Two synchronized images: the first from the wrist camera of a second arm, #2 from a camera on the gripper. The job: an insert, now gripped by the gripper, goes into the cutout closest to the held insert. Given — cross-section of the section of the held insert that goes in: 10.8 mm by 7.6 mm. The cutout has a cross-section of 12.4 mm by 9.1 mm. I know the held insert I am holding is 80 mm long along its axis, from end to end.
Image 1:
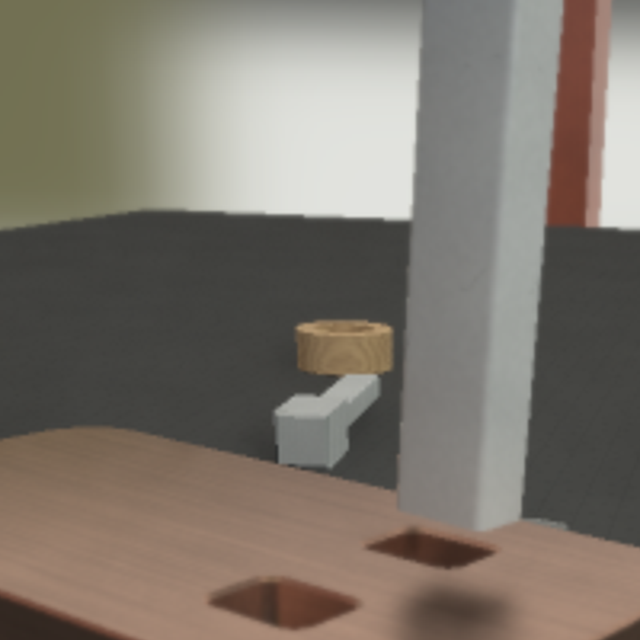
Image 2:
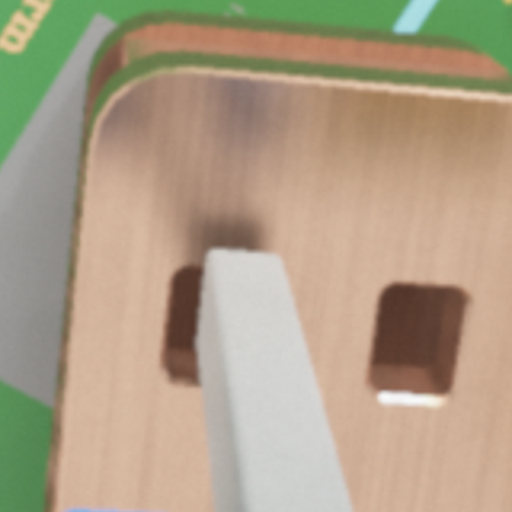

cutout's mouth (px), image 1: [429, 546]
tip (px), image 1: [458, 514]
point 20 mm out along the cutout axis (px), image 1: [431, 353]
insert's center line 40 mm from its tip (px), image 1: [487, 85]
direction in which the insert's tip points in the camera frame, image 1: [-0.07, 0.94, 0.33]
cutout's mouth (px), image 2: [212, 327]
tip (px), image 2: [239, 303]
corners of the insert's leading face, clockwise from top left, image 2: [207, 248], [283, 255], [271, 358], [195, 352]
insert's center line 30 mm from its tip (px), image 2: [266, 450]
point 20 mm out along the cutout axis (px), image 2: [233, 423]
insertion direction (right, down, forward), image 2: [-0.06, -0.20, 0.98]
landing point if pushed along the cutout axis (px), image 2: [234, 284]
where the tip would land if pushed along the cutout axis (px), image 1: [457, 559]
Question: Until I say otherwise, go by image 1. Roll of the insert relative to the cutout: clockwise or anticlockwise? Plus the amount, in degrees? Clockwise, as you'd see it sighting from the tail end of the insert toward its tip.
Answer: anticlockwise, 1°
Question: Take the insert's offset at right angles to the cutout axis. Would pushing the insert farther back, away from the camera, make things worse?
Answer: No
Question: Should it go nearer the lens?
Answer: No
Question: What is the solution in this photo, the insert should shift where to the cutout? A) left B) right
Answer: A
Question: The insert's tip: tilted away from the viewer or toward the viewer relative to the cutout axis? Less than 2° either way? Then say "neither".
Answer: neither
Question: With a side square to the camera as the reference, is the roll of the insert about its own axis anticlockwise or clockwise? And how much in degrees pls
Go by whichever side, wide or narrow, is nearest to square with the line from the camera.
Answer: clockwise, 36°
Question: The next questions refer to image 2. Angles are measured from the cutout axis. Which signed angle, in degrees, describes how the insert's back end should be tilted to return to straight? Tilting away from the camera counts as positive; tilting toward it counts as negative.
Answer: +2°
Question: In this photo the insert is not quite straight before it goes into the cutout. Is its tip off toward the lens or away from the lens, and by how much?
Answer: Away from the lens, 2°
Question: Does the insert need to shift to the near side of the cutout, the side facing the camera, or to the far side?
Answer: far
